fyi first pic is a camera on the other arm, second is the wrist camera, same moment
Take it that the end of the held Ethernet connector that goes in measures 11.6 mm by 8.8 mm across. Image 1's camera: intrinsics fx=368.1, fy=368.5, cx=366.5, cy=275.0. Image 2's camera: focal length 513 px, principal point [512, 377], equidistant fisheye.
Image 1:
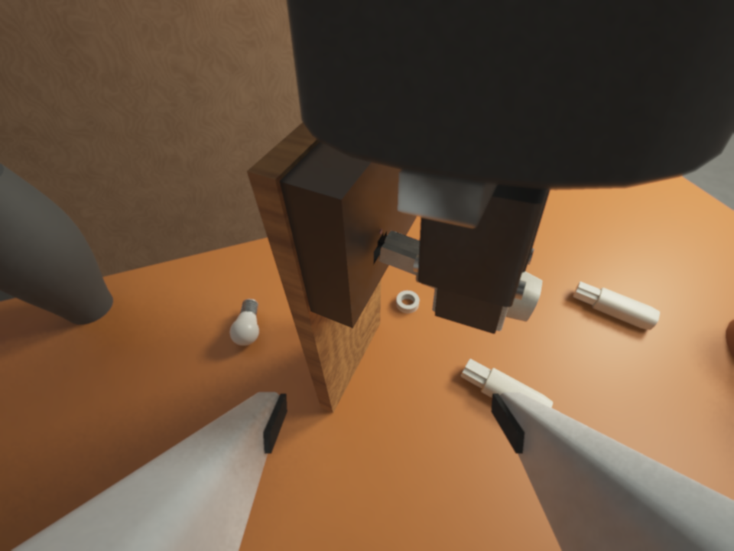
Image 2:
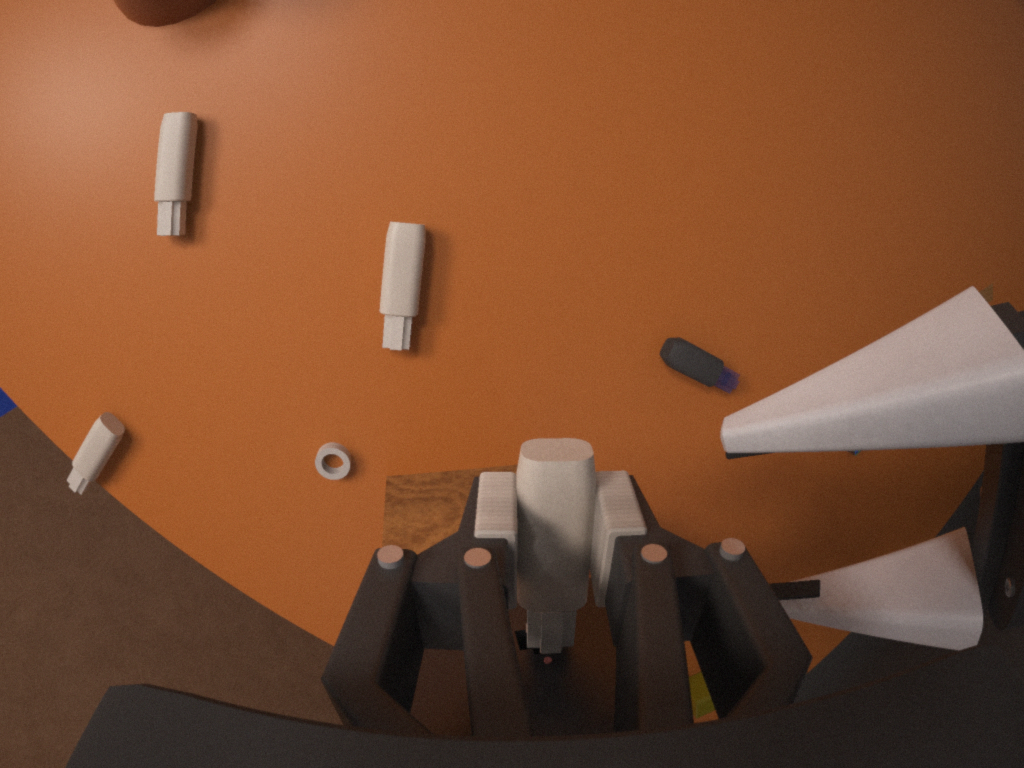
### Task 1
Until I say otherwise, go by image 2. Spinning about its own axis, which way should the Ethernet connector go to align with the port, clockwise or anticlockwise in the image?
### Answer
It should go anticlockwise.
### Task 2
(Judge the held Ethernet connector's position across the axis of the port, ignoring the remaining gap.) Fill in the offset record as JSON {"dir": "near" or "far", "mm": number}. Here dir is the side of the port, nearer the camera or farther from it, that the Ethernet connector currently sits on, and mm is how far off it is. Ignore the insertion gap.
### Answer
{"dir": "near", "mm": 3.4}
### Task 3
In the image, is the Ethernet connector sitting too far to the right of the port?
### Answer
Yes
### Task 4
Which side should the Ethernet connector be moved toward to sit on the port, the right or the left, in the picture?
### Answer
left
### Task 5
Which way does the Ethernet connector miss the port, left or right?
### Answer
right
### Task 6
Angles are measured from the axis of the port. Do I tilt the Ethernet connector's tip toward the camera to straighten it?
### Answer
No.
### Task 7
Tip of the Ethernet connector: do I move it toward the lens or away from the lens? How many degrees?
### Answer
Away from the lens, 3°
